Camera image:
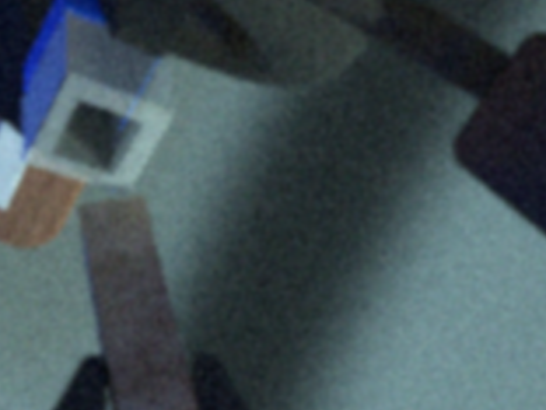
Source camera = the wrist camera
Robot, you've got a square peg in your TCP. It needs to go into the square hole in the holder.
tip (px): [112, 223]
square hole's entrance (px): [97, 138]
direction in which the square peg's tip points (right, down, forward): [-0.17, -0.76, 0.63]
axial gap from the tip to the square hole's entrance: 2 mm
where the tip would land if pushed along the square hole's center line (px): [112, 215]
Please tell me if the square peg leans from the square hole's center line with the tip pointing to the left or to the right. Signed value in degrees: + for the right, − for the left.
-6.3
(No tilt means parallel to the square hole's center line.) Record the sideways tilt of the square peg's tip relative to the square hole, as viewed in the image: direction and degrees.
Left, 6.3°
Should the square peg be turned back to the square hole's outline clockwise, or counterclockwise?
clockwise
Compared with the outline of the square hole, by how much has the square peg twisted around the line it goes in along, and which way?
Anticlockwise, 27.0°.
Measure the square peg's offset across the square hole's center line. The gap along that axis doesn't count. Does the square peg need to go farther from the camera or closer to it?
Closer to the camera, by 14 mm.
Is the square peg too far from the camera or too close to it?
Too far from the camera, by 14 mm.
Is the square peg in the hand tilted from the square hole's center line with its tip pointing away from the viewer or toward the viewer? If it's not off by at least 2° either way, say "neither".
toward
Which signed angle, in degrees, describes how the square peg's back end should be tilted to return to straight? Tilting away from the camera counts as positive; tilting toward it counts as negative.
-2.8°
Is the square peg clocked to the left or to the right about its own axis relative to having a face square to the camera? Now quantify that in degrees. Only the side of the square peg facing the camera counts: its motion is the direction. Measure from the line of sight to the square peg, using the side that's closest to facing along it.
right, 6.8°
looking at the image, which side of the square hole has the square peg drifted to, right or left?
right
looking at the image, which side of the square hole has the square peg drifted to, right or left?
right
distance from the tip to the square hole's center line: 14 mm
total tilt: 6.9°
